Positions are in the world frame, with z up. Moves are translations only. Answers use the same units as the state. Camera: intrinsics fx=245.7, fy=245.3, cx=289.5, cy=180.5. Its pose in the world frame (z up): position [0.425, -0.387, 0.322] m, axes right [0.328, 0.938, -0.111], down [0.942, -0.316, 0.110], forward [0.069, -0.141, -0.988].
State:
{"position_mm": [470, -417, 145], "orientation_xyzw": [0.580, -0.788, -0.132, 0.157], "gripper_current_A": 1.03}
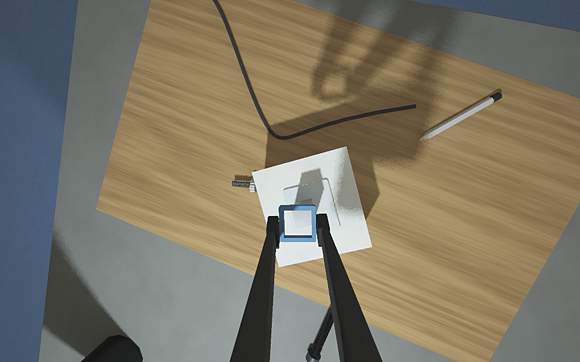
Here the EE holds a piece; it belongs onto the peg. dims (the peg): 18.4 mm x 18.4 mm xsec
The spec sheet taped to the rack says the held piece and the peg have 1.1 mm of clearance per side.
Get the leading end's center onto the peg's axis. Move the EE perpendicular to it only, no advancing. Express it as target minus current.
[7, 0, 0]
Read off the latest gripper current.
1.03 A
